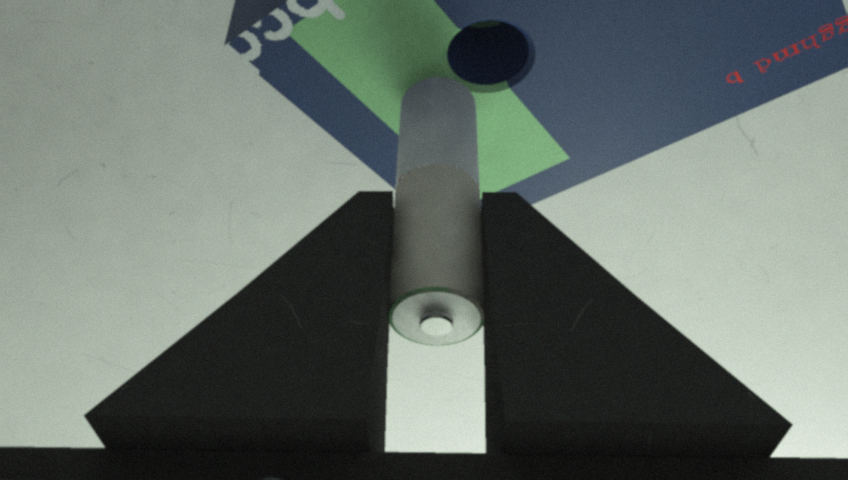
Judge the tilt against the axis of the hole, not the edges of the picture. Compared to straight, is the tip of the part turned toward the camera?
No

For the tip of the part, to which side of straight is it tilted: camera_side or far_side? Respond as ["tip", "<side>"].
["tip", "far_side"]

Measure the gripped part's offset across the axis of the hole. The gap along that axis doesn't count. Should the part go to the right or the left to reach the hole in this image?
The right

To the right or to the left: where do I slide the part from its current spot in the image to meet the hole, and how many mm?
To the right, 10 mm

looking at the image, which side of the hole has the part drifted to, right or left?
left

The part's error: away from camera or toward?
Away from the camera.

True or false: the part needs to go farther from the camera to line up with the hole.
False
